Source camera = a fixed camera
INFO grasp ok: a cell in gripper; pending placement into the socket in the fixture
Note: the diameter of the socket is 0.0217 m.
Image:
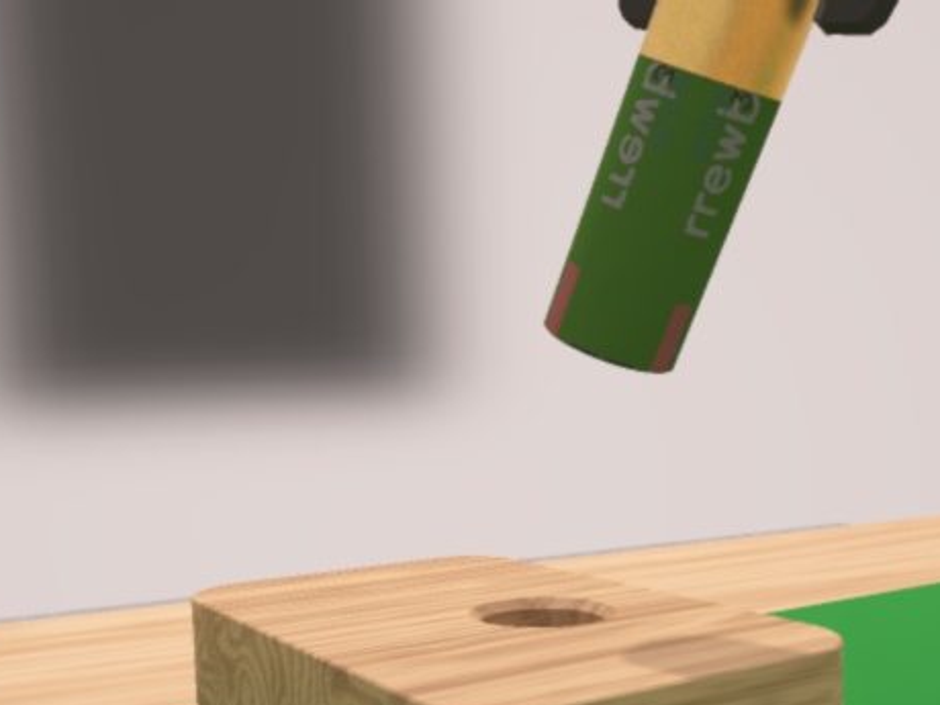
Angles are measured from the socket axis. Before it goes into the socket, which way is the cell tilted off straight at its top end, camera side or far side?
Camera side

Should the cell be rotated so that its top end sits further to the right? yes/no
no

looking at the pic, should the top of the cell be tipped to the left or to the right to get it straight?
left

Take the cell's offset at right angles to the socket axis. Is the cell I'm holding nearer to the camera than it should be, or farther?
It's nearer than it should be.

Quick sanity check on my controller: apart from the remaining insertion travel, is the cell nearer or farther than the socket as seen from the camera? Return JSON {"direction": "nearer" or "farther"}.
{"direction": "nearer"}

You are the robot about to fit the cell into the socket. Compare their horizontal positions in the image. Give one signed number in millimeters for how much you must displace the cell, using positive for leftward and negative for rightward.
+11.5 mm

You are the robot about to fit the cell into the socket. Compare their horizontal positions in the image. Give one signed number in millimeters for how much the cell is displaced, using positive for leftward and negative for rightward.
-11.5 mm

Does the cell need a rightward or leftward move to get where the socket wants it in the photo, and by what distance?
Leftward, 11.5 mm
